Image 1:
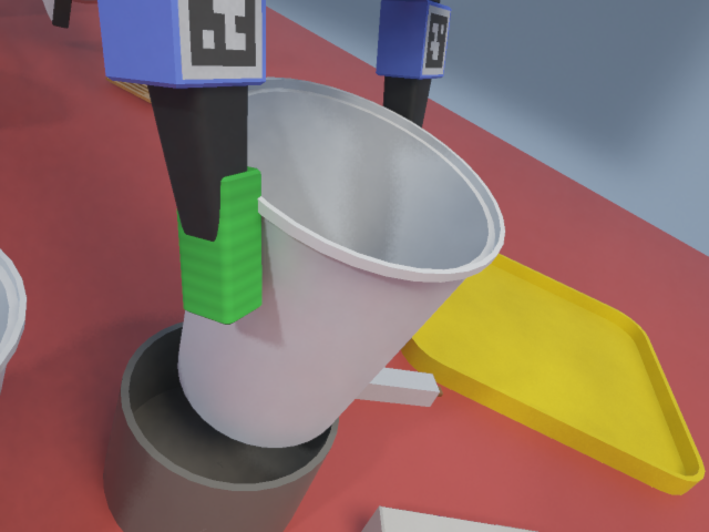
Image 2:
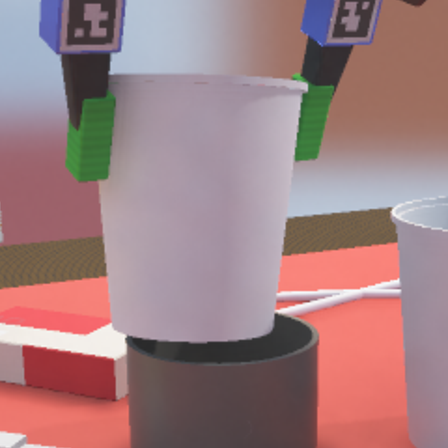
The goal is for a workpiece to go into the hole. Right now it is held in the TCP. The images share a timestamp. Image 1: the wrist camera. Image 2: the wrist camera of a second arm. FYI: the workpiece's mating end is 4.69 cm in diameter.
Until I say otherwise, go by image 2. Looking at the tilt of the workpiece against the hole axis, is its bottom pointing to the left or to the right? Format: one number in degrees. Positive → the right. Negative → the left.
-2

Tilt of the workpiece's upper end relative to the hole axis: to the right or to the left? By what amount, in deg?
Right, 2°

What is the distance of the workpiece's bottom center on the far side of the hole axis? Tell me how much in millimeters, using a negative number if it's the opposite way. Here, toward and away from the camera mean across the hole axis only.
-3.2

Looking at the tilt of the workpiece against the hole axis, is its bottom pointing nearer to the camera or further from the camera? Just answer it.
Nearer

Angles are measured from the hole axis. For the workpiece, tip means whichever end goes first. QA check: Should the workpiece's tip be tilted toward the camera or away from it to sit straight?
The tip should be tilted 7° away from the camera.
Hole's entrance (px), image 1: (237, 391)
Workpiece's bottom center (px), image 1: (266, 368)
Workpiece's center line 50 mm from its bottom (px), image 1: (331, 234)
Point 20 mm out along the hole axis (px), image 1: (258, 337)
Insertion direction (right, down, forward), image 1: [-0.36, 0.79, 0.50]
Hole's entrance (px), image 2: (222, 333)
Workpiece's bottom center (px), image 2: (192, 326)
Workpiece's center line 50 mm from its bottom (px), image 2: (195, 152)
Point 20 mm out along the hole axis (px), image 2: (221, 268)
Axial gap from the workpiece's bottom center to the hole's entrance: 3.4 mm
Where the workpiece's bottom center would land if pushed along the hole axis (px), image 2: (192, 337)
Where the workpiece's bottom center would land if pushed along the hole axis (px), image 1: (262, 377)
